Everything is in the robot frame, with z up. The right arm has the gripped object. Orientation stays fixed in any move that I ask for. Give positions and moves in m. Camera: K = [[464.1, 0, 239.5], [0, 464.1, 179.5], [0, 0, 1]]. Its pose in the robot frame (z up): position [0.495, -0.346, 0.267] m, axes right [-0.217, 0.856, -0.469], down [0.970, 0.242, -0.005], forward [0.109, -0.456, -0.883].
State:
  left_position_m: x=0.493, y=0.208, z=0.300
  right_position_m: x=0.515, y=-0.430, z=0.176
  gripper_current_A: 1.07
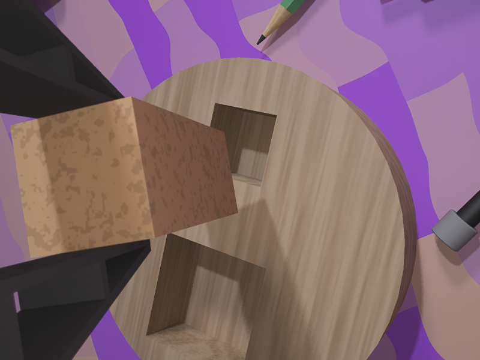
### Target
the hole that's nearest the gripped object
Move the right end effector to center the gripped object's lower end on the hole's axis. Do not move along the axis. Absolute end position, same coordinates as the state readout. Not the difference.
x=0.499, y=-0.436, z=0.176
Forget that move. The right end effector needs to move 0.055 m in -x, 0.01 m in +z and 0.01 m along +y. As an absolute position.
x=0.460, y=-0.420, z=0.186
